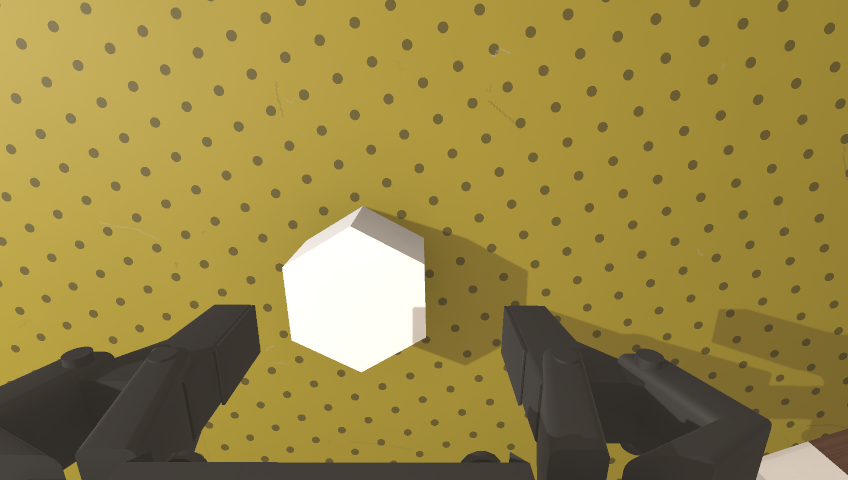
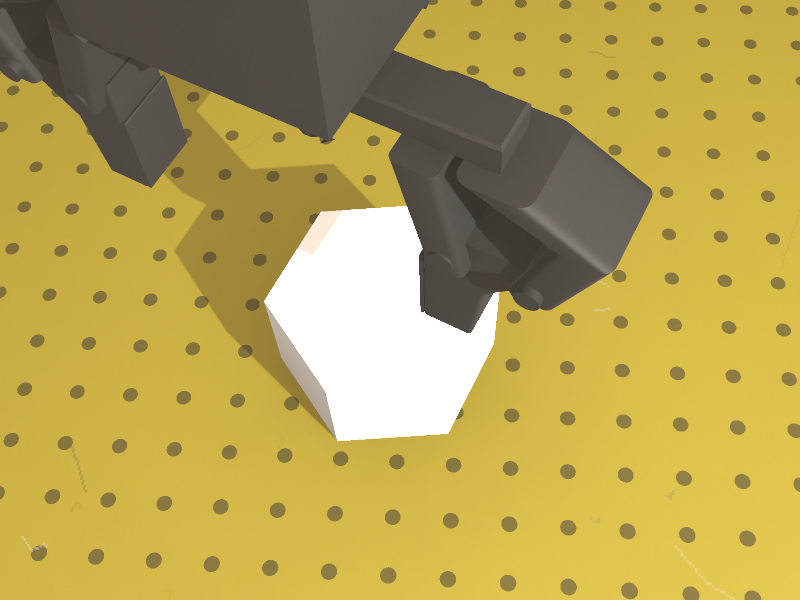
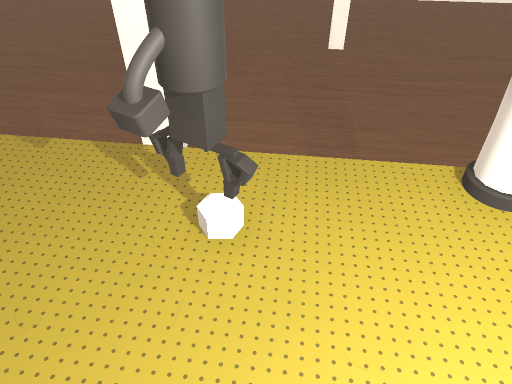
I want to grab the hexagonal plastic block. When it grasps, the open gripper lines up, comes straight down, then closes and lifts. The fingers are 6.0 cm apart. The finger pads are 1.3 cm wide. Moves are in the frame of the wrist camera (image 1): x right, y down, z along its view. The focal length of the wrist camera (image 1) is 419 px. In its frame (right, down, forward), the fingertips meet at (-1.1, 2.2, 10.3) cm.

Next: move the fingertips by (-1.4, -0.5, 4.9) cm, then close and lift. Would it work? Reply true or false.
true
